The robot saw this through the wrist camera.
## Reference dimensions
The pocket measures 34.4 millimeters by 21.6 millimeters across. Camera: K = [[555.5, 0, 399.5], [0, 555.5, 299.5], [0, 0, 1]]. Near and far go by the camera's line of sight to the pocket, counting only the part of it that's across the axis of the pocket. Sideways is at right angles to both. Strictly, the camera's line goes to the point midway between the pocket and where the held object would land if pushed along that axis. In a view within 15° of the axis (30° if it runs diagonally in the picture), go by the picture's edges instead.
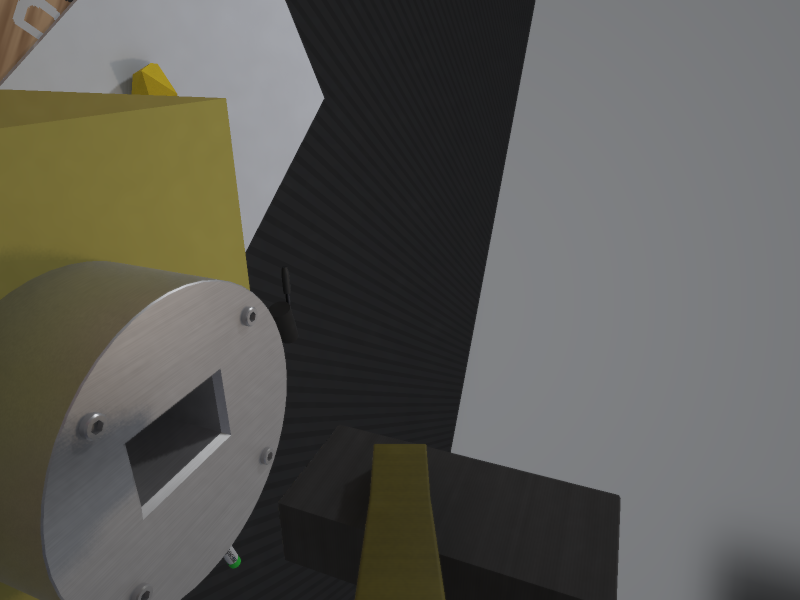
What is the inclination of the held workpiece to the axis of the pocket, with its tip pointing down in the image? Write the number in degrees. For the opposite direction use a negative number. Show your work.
Tip at [312, 487]
50 mm back along its center line: [501, 543]
If it were straight, that would be at [501, 543]
The difference has a component of 0.4 px down in the image
At about 4.59 px/mm, that's 0.4 / 4.59 = 0.1 mm
Its back end leans asin(0.1 / 50) = 0° that way
=> 0
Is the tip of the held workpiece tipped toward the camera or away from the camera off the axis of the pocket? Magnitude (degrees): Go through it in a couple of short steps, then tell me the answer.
If it were straight, the held workpiece would be seen about 67° from end-on
It's seen about 67° from end-on
Its back end leans 67 - 67 = 0°
=> 0°
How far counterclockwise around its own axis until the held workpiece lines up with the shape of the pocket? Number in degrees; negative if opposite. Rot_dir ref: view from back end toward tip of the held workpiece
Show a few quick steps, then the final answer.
Across its tip, its midline runs from [281, 530] to [338, 451]
Matched to the pocket, that would run from [281, 530] to [338, 451]
So it's rolled about 0°
=> 0
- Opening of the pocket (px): [184, 439]
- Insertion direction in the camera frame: [-0.93, -0.15, 0.33]
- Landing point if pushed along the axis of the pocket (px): [181, 448]
